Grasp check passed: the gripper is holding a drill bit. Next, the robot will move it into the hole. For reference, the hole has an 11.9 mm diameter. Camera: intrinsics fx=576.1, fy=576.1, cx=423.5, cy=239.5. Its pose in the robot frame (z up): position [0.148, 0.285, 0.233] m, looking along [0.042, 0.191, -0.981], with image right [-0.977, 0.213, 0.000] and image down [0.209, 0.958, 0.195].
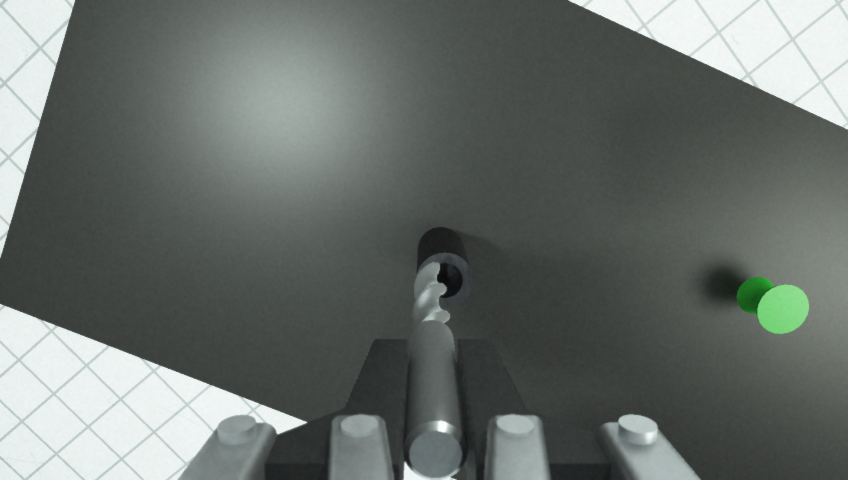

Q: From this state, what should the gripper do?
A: Shift the drill bit 5.2 mm right and 5.8 mm down in the image. Then slide it straight in.
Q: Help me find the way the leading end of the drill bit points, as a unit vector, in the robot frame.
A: [0.00, 0.00, -1.00]
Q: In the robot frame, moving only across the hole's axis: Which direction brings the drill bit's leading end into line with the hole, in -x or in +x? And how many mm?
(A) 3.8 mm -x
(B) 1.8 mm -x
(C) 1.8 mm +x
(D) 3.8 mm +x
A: A
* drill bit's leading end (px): (429, 274)
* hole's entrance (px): (444, 280)
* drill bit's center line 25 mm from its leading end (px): (430, 298)
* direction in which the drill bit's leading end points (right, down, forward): [0.00, -0.20, 0.98]
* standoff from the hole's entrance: 14.2 mm
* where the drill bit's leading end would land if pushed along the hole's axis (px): (429, 263)
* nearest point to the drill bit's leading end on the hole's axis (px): (446, 292)
